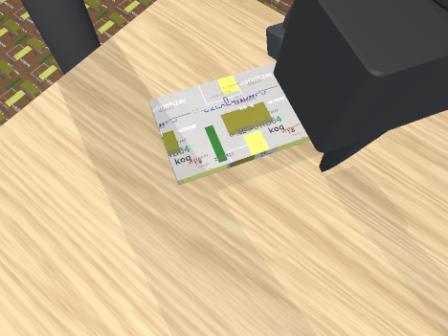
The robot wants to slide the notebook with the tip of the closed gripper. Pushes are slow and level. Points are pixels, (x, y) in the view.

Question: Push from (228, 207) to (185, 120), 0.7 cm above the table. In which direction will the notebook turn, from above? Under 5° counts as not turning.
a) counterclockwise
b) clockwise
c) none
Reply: b
